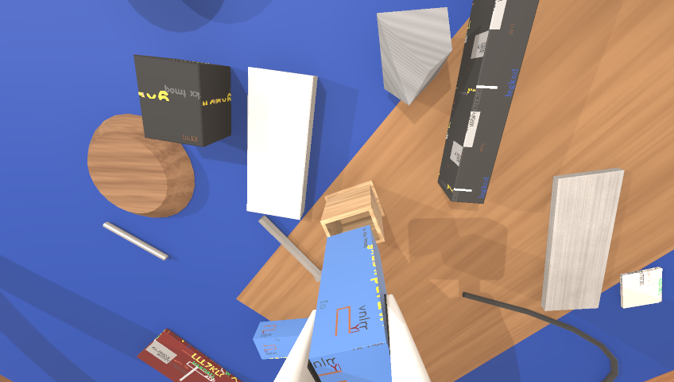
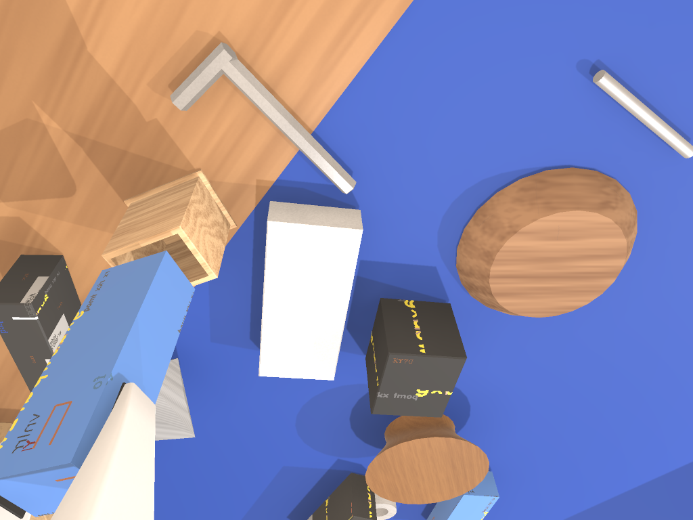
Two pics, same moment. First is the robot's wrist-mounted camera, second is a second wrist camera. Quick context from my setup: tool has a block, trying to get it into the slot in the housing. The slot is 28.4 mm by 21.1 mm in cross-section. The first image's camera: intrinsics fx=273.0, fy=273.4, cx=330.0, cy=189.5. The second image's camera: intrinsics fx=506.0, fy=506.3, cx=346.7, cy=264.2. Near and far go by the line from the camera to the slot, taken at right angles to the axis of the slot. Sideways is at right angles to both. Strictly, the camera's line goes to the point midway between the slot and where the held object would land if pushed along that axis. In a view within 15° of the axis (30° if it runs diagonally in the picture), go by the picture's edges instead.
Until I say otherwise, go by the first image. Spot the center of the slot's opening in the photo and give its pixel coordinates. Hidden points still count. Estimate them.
[352, 231]
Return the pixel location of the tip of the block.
[353, 244]
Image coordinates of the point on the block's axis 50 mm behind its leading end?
[354, 309]
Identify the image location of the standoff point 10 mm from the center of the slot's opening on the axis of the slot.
[351, 240]
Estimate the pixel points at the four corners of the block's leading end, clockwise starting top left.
[327, 237], [369, 224], [379, 251], [338, 262]
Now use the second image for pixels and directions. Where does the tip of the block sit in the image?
[149, 279]
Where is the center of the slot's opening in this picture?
[160, 267]
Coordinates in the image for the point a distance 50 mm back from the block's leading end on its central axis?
[94, 398]
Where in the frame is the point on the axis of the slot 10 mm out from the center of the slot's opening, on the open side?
[153, 284]
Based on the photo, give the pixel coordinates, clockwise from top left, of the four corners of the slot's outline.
[110, 258], [177, 233], [208, 275], [145, 298]
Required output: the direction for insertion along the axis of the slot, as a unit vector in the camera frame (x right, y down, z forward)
[-0.05, -0.61, 0.79]
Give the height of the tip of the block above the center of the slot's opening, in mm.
10.1 mm
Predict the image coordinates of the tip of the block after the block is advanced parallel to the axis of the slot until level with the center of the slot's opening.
[156, 262]
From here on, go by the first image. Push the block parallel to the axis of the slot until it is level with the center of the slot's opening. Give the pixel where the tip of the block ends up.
[353, 235]
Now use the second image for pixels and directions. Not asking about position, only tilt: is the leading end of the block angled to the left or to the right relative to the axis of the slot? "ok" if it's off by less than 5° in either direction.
ok
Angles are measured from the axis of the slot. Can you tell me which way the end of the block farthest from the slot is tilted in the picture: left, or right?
Left
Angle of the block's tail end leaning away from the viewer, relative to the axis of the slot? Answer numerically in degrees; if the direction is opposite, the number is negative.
3
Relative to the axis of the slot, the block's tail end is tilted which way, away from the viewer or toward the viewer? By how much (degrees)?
away, 3°
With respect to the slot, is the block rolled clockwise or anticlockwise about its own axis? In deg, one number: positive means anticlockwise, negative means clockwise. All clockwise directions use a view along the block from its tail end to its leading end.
-2
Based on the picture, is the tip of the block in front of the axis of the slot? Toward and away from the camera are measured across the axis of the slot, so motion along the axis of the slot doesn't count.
yes
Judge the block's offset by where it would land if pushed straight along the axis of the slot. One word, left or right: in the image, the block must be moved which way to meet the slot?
right
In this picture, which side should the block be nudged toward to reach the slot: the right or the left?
It should be nudged toward the right.
